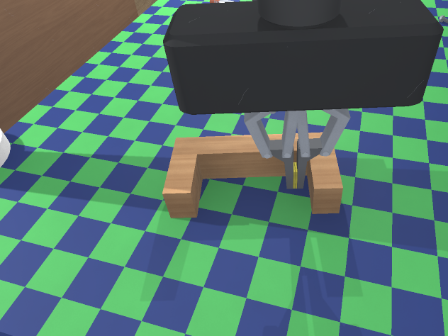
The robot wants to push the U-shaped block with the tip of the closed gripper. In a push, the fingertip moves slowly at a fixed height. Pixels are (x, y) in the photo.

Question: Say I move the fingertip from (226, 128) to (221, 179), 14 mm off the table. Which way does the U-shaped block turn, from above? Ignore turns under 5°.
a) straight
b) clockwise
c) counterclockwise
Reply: c
